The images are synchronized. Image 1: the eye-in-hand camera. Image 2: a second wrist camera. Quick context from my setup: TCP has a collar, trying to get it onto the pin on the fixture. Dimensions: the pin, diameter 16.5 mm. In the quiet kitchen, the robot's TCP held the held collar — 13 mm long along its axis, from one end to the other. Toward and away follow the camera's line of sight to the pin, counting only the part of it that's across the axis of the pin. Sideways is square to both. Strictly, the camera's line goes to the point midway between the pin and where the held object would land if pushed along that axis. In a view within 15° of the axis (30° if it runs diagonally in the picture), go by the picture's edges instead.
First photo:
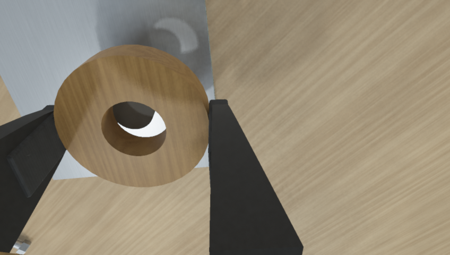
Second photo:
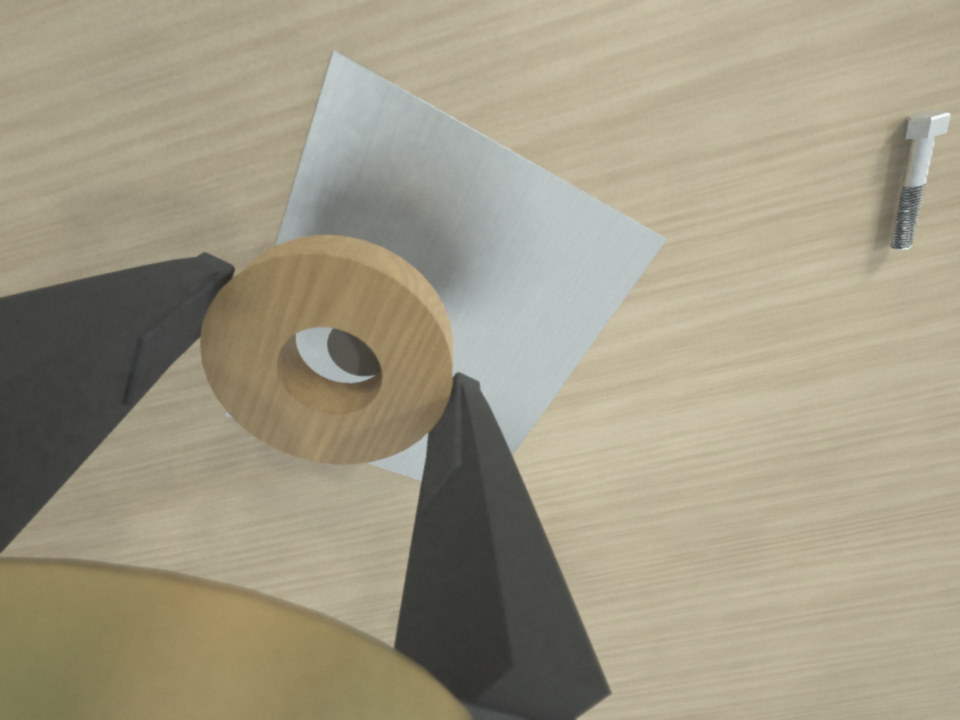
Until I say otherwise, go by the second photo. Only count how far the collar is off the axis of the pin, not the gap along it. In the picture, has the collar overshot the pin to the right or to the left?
It has overshot to the left.
